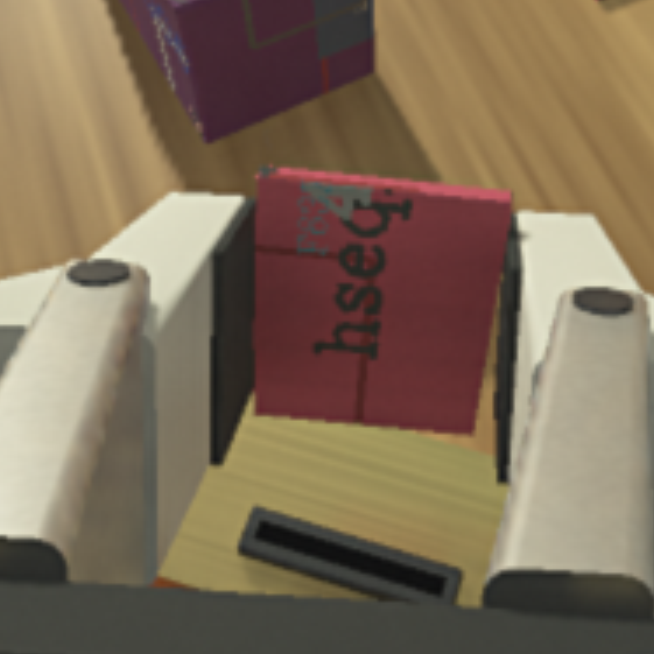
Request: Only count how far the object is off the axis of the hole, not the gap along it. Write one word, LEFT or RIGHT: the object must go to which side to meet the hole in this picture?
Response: LEFT

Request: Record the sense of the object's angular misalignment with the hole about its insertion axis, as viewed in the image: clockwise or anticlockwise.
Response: anticlockwise

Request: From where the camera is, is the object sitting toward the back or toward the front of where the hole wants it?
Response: back

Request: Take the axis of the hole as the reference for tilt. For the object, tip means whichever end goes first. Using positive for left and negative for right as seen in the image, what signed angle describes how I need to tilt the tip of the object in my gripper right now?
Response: -7°

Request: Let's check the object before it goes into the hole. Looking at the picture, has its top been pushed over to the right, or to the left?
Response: Right

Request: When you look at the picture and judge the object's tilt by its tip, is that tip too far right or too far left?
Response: The tip is too far left.

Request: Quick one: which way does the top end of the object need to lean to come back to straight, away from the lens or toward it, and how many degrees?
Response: Toward the lens, 17°
